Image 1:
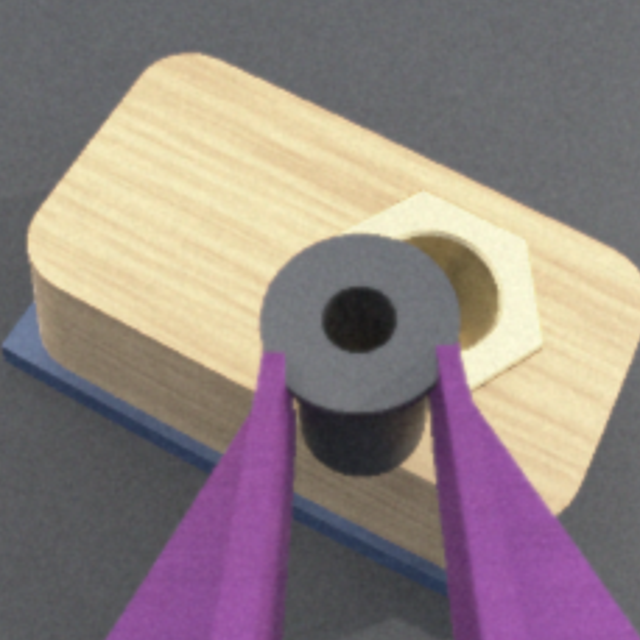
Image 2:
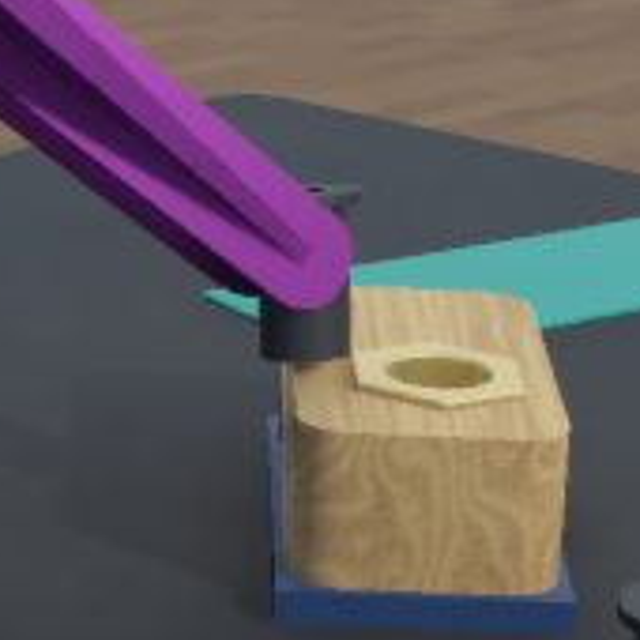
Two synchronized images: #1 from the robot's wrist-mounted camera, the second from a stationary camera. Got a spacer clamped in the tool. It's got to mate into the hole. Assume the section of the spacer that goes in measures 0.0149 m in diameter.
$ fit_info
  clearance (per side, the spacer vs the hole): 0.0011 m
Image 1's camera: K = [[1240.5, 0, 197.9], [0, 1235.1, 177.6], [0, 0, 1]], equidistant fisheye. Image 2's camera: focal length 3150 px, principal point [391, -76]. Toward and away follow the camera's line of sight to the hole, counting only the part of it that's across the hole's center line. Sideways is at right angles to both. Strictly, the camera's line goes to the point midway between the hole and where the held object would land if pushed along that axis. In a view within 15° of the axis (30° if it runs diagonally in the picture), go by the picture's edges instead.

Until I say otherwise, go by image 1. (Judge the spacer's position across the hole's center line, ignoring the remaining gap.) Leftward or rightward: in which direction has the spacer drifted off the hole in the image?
Leftward
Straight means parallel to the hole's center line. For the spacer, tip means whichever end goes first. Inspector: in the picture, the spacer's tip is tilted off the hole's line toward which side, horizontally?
Right
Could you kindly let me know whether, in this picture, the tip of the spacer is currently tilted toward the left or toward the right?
The tip is tilted toward the right.
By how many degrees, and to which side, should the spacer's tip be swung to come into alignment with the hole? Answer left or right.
9.3 degrees, left
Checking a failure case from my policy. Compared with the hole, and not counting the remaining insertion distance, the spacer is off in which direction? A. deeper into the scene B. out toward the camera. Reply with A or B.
B
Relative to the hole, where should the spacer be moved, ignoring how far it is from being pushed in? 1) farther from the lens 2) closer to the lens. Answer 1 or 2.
1
